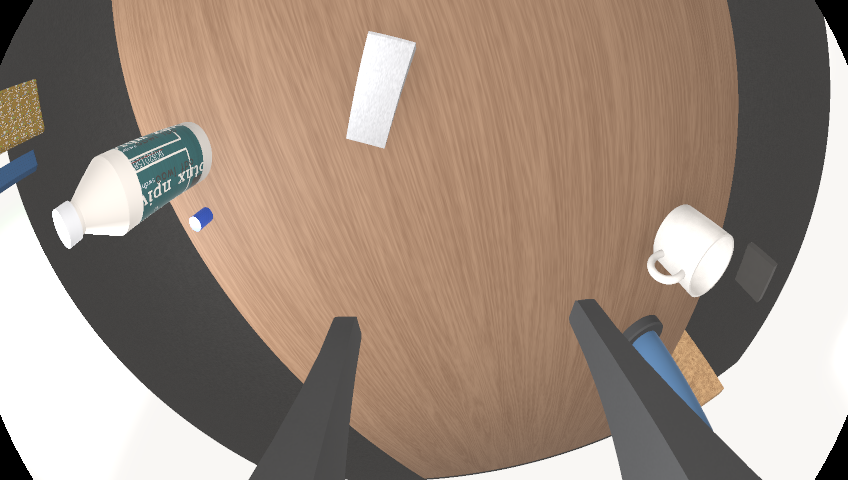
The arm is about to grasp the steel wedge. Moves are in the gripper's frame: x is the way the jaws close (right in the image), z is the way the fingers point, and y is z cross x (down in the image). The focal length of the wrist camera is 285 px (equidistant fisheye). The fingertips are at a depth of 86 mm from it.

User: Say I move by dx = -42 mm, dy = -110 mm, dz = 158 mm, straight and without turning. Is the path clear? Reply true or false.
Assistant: true

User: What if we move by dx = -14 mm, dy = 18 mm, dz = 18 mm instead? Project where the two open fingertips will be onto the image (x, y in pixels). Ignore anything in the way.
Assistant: (341, 322) and (512, 314)

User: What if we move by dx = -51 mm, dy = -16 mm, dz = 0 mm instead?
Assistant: (214, 285) and (418, 283)
